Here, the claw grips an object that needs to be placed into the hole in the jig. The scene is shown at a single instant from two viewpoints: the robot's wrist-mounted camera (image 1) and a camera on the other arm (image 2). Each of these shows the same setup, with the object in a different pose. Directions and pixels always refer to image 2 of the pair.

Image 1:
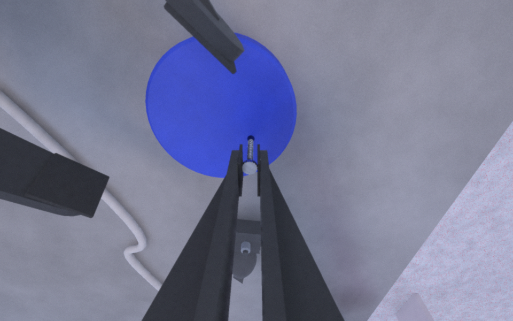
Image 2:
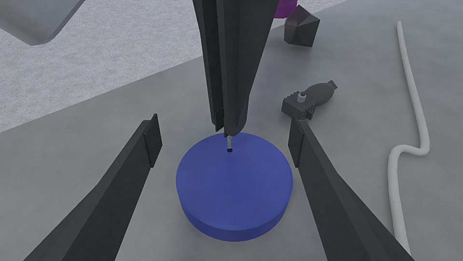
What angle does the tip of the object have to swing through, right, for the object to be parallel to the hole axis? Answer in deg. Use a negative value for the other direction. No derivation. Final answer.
0.0
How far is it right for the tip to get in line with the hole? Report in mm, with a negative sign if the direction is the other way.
0.0
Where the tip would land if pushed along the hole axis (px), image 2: [229, 150]

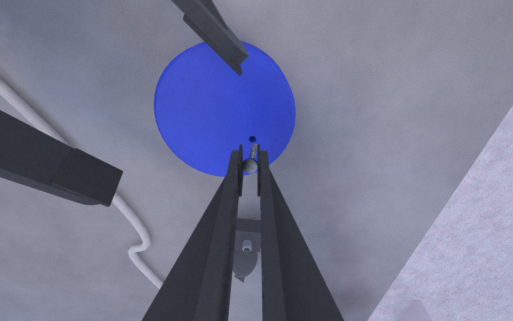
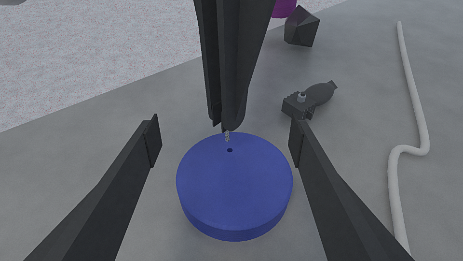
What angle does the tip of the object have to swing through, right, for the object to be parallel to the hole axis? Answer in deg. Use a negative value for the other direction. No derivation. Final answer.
-1.1
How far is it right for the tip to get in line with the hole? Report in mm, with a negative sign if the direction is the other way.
+1.6
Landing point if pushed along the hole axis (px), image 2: [227, 149]

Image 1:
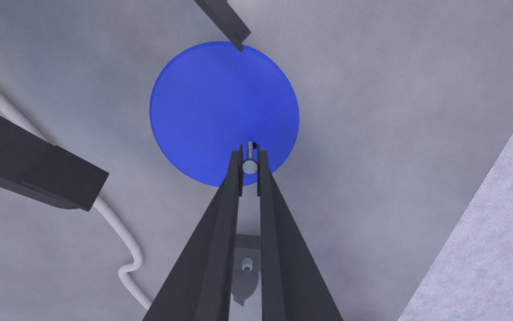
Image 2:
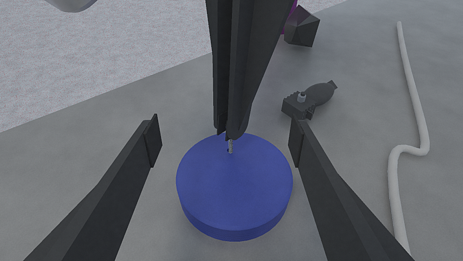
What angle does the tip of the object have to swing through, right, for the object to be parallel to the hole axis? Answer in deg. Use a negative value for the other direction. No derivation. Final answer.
-0.2
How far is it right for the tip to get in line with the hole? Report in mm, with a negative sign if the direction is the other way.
-0.7
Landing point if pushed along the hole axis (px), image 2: [230, 152]
